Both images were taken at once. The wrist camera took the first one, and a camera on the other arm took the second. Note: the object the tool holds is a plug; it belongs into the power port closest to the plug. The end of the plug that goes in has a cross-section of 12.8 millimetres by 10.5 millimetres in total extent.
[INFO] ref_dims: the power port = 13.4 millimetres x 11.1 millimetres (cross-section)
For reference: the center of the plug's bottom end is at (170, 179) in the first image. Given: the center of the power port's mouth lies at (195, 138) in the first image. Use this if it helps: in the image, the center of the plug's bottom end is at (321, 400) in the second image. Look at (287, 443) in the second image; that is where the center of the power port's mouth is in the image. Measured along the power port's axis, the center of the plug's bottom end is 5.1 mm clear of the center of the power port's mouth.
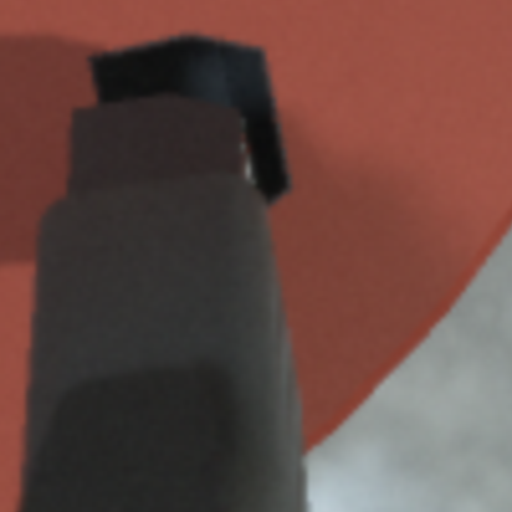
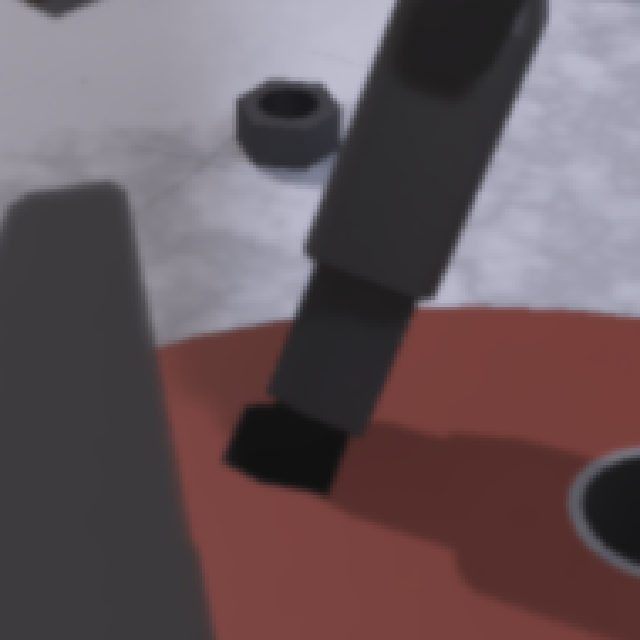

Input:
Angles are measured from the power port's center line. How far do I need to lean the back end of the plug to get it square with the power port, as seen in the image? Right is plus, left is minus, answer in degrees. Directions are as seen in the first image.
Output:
8.6°
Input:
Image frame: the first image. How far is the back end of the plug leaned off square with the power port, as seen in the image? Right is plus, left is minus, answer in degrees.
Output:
-8.6°
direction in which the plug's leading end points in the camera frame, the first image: [0.05, -0.63, 0.77]
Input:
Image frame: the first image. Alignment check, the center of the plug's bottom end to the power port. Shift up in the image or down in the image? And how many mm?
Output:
up, 2.0 mm
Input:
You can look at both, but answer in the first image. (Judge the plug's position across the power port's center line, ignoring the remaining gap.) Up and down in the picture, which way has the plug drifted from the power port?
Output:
Down
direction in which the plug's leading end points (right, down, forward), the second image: [-0.28, 0.89, 0.37]
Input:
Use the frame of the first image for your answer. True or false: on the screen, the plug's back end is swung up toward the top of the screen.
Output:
False
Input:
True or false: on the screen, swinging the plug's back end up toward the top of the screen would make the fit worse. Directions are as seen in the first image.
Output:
False
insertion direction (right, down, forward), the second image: [0.06, 0.79, 0.60]
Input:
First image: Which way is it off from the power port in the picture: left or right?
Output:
Left
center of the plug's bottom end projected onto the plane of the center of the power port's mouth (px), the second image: (319, 439)
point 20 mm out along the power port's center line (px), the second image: (294, 282)
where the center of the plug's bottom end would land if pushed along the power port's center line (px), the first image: (157, 168)
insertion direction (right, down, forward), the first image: [-0.11, -0.28, 0.95]
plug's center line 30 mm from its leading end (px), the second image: (429, 123)
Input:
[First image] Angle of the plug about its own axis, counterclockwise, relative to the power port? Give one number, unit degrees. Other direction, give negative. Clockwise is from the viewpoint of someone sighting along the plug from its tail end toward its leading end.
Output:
0.0
